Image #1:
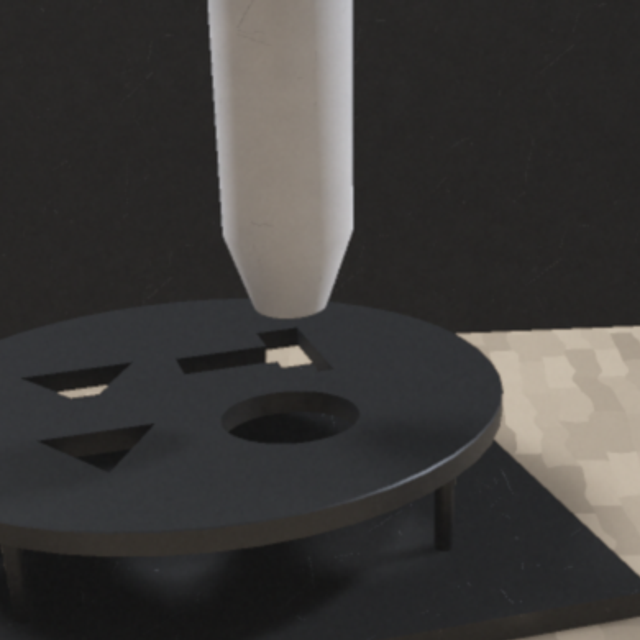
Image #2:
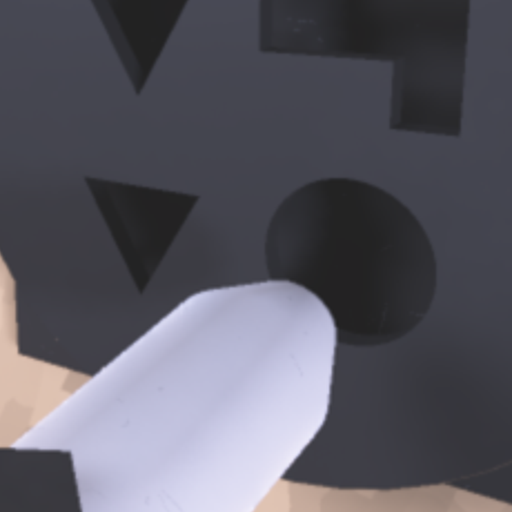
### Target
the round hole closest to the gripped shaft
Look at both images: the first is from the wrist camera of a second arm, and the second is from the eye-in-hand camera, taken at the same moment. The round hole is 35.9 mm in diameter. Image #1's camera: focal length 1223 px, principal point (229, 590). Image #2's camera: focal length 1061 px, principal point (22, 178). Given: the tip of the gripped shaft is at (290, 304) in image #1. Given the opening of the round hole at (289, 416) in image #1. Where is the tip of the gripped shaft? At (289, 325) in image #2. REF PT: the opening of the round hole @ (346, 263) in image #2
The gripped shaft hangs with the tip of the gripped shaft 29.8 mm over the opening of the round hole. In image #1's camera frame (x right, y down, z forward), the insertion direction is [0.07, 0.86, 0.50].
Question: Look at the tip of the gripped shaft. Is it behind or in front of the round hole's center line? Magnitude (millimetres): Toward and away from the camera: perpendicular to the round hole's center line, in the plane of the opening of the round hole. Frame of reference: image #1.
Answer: in front, 1.7 mm

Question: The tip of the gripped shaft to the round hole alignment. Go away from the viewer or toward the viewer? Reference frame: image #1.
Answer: away

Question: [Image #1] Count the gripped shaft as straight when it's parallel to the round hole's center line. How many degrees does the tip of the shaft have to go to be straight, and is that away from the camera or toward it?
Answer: 5°, toward the camera

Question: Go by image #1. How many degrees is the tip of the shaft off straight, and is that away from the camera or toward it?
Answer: 5°, away from the camera
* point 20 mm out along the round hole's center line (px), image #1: (285, 341)
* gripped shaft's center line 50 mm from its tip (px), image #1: (282, 88)
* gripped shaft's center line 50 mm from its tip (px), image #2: (143, 470)
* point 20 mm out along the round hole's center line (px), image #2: (306, 296)
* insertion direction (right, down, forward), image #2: [0.61, -0.25, 0.75]
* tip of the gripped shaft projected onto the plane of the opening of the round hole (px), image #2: (351, 273)
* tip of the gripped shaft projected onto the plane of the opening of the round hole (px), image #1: (296, 418)
